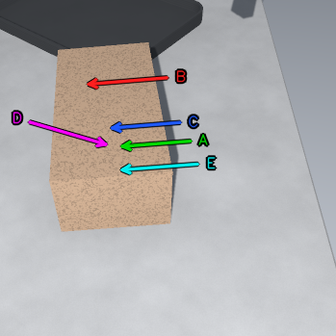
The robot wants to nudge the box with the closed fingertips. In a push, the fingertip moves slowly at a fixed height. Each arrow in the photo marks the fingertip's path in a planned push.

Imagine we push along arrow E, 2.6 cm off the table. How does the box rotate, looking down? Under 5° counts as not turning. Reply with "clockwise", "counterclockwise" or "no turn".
clockwise
